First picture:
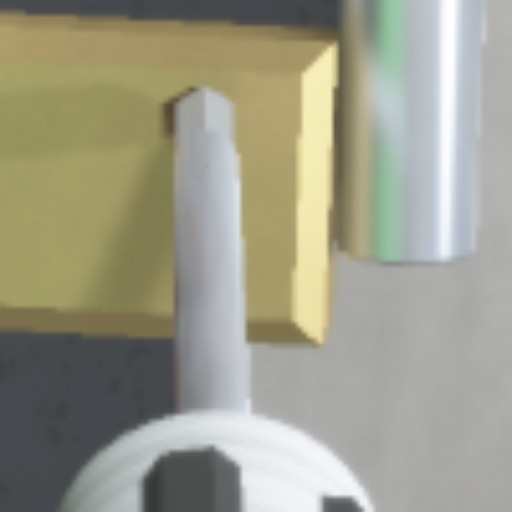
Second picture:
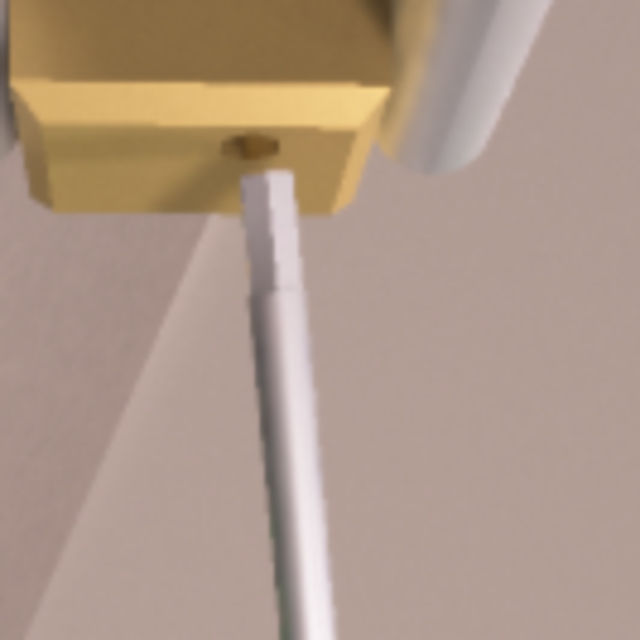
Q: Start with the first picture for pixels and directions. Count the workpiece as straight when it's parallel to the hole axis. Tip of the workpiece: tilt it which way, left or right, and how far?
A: 6° to the right
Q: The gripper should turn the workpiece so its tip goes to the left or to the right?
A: So the tip goes to the right.
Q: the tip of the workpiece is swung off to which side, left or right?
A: left
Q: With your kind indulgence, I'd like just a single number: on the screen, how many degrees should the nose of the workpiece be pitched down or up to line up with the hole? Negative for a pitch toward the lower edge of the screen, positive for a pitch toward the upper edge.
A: -14°
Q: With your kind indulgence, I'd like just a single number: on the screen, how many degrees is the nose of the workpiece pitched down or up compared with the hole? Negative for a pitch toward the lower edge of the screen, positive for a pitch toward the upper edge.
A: +14°
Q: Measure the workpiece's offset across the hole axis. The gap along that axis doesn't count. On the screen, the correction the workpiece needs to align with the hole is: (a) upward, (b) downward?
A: (b) downward
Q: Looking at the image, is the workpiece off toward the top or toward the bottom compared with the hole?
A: It's off toward the top of the image.
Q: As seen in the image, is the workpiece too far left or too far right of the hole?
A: Too far right
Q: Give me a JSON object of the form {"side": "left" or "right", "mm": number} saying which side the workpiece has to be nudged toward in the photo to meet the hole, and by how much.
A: {"side": "left", "mm": 1.3}
